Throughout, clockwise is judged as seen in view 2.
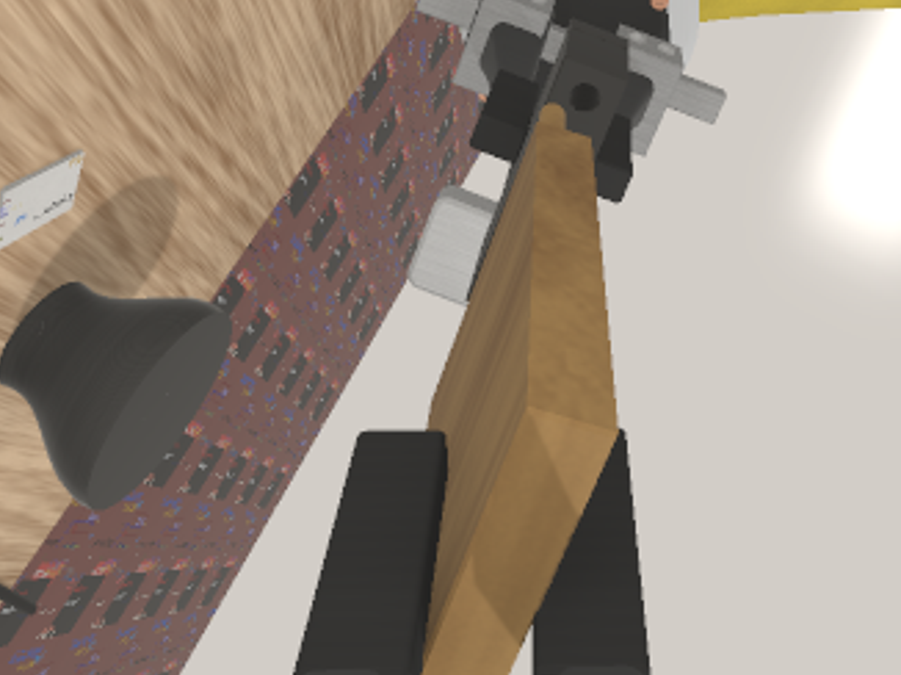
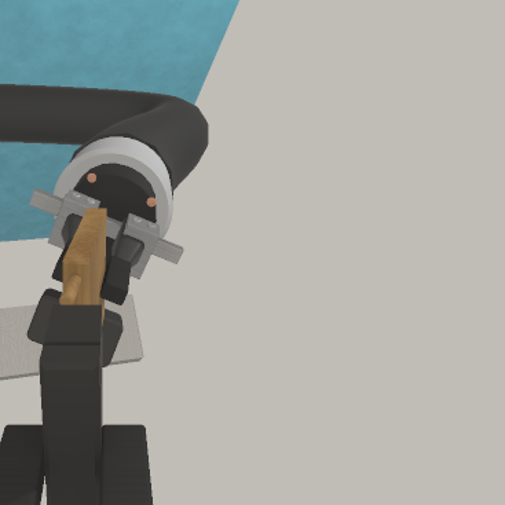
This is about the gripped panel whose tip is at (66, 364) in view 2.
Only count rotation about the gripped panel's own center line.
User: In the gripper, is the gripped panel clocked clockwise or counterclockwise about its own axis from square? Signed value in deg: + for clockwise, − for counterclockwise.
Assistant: -20

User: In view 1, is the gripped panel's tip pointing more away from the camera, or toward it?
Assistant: Away
